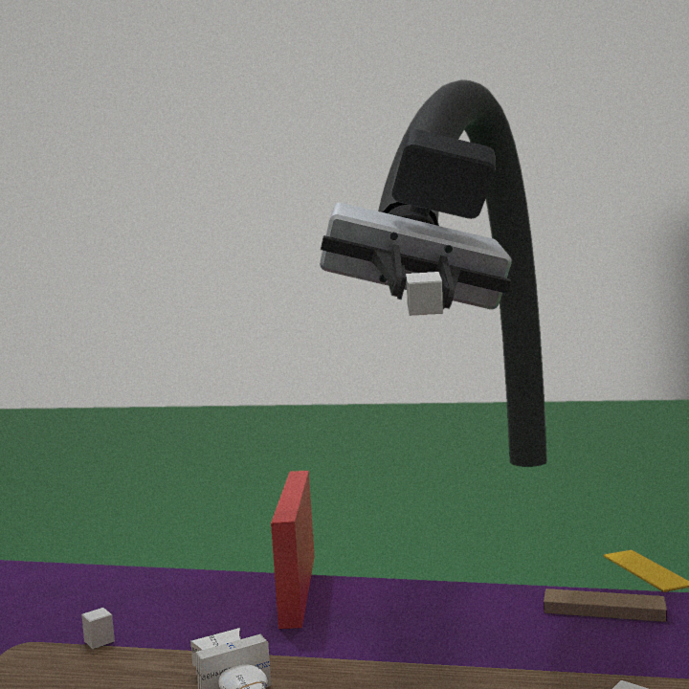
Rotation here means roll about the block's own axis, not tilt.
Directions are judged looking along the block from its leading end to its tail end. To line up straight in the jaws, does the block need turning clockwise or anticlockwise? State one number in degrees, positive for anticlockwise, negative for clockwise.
-17

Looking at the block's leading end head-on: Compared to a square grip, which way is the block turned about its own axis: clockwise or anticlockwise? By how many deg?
anticlockwise, 17°

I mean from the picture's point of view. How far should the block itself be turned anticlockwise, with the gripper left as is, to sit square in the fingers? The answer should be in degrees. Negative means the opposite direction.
-17
